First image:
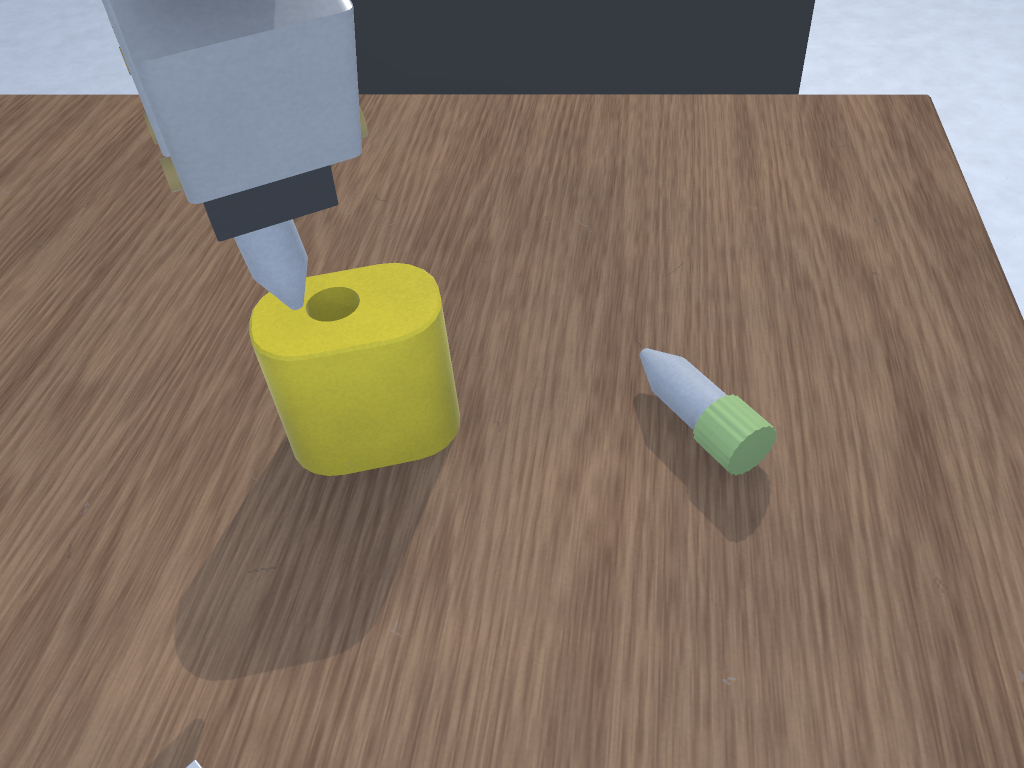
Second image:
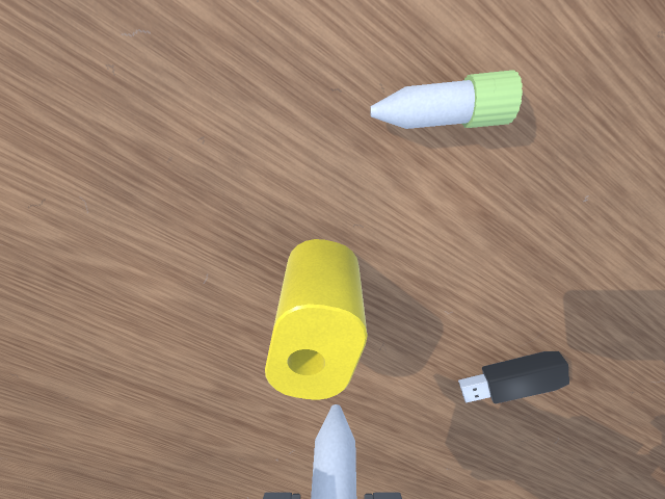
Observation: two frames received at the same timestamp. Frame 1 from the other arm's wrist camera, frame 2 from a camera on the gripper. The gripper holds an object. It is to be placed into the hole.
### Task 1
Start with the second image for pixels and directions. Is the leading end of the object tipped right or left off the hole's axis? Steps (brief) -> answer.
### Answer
Leading end at (336, 407)
20 mm back along its center line: (334, 484)
If it were straight, that would be at (336, 482)
The difference has a component of 2.4 px left
At about 4.08 px/mm, that's 2.4 / 4.08 = 0.6 mm
Its back end leans asin(0.6 / 20) = 2° that way, so its leading end points right
So: Right
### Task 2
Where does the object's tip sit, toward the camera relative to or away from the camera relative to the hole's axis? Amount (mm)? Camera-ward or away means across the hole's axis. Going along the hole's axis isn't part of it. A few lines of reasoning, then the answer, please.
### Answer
The second image: leading end at (336, 407), hole at (306, 362)
The first image: leading end at (296, 305), hole at (332, 303)
Let g be the gap along the axis, d the offset away from the second image's camera, and s the offset to the right in the second image
s ≈ 9.4 mm
In the second image it looks 11.8 mm out along the axis: 0.76 g + 0.65 d - 0.04 s = 11.8
In the first image it looks -6.8 mm across the axis (right is positive): -1.0 d + 0.09 s = -6.8
Solving: g = 9.5 mm, d = 7.6 mm
So: Away, 7.6 mm
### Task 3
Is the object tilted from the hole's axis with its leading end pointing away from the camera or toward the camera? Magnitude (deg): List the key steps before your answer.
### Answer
If it were straight, the object would be seen about 56° from end-on
It's seen about 60° from end-on
Its back end leans 60 - 56 = 4° away from the camera, so its leading end points toward the camera
So: Toward, 4°
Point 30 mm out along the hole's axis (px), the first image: (298, 181)
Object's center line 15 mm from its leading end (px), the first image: (270, 243)
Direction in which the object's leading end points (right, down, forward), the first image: [0.16, 0.70, 0.70]
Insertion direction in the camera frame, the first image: [0.07, 0.71, 0.70]
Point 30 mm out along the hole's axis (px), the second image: (297, 467)
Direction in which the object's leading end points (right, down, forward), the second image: [0.03, -0.58, 0.81]
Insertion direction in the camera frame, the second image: [0.00, -0.51, 0.86]
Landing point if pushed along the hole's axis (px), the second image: (335, 380)
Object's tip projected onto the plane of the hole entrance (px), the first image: (308, 341)
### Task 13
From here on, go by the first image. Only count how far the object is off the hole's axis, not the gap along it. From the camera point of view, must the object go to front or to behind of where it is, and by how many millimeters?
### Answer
To behind, 9.9 mm
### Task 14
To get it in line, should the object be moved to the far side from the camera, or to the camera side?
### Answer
To the far side from the camera, 9.9 mm.
